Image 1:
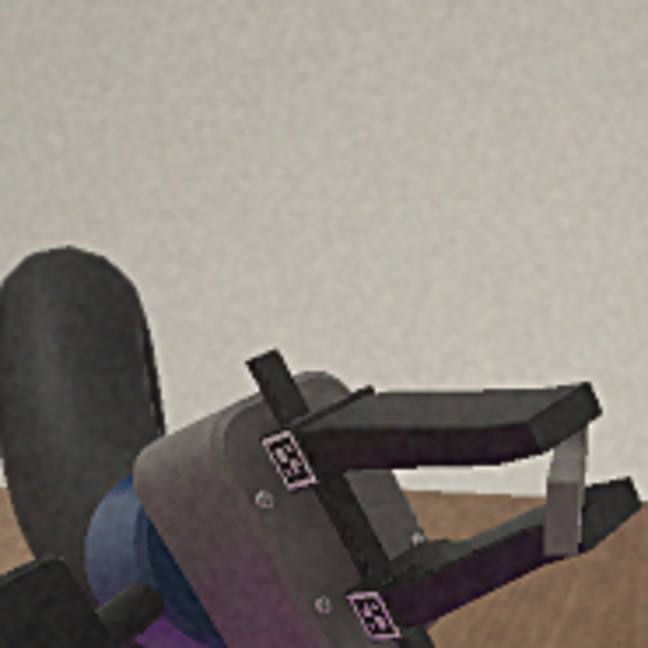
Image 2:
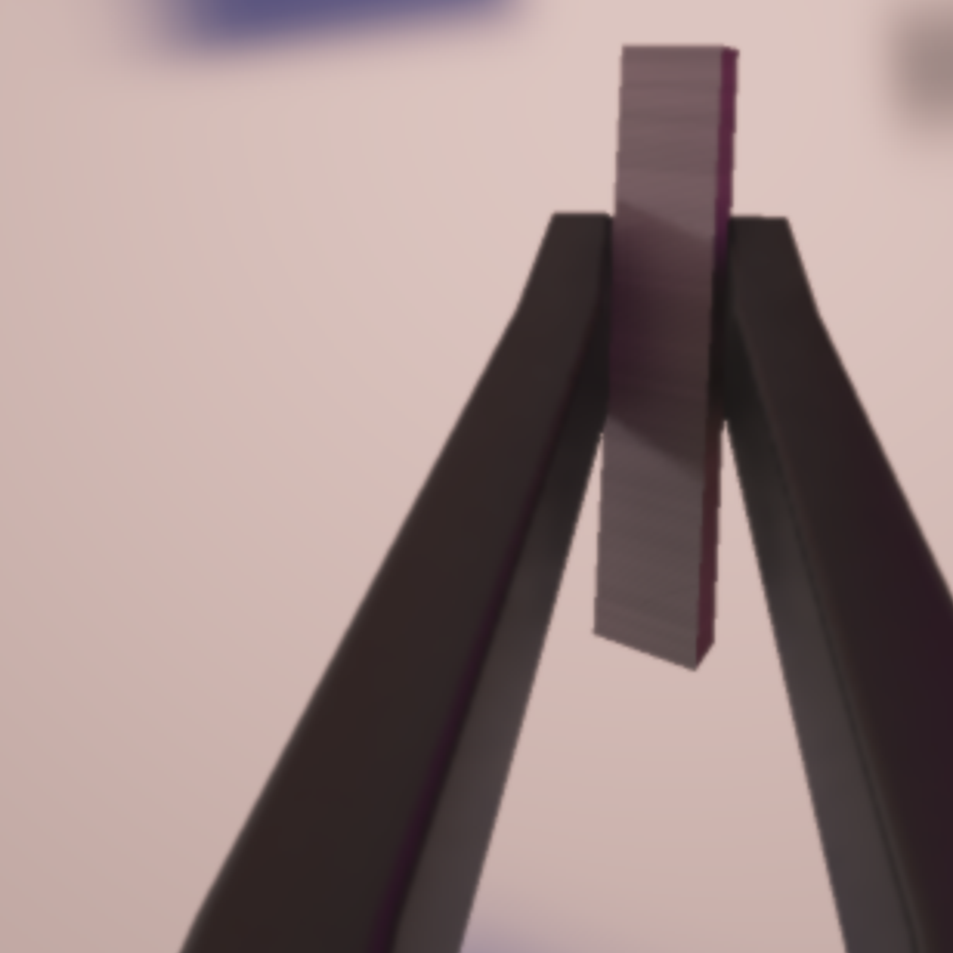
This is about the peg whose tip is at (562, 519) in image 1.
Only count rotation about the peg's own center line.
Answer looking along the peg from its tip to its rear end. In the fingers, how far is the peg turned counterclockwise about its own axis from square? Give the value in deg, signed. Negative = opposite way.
-25
